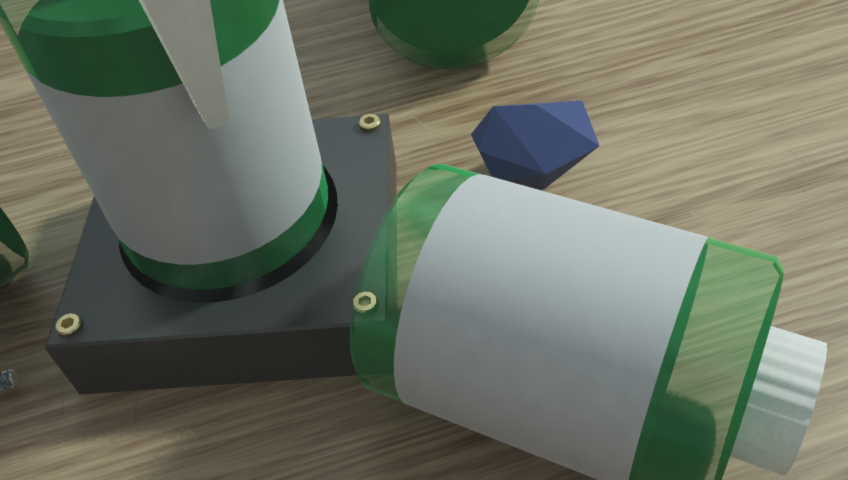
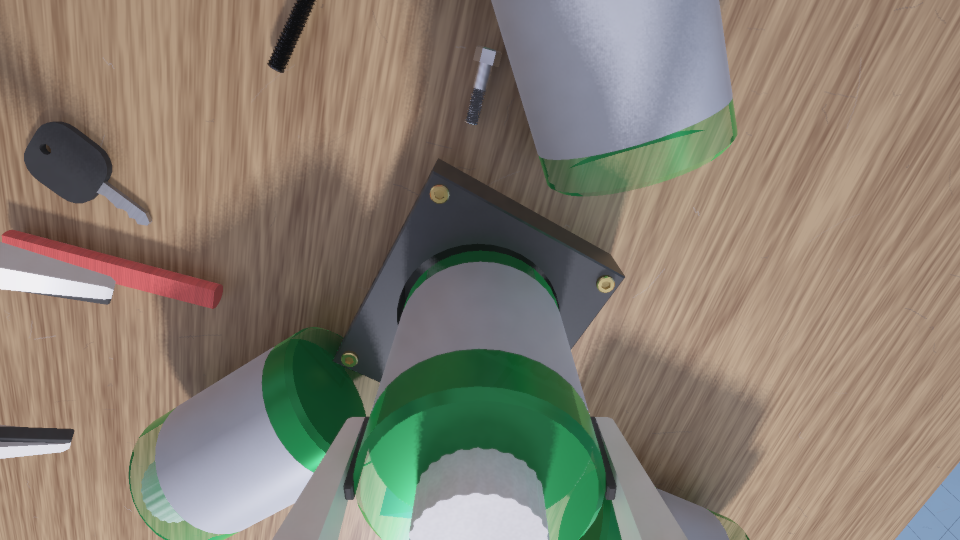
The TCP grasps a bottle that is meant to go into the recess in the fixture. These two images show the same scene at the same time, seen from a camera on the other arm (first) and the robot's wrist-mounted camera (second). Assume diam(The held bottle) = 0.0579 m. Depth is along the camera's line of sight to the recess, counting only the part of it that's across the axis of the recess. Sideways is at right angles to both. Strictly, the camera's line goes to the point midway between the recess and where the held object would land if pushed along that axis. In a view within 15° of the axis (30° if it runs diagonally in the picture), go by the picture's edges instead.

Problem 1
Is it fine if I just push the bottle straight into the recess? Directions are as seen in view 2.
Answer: Yes. It's lined up and straight, so slide it straight in.
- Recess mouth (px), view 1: (228, 214)
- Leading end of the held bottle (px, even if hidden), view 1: (226, 211)
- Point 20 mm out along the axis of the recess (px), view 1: (208, 162)
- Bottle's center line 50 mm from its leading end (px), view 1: (171, 67)
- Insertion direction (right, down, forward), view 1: [0.09, 0.65, 0.75]
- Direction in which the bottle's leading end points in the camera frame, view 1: [0.08, 0.65, 0.76]
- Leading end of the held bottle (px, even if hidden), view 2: (481, 320)
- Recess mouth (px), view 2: (478, 320)
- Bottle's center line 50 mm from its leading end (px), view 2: (480, 406)
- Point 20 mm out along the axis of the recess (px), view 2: (478, 348)
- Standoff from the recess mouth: 0 mm
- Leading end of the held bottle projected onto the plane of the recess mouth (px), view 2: (481, 319)
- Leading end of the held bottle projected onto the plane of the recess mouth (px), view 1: (226, 212)
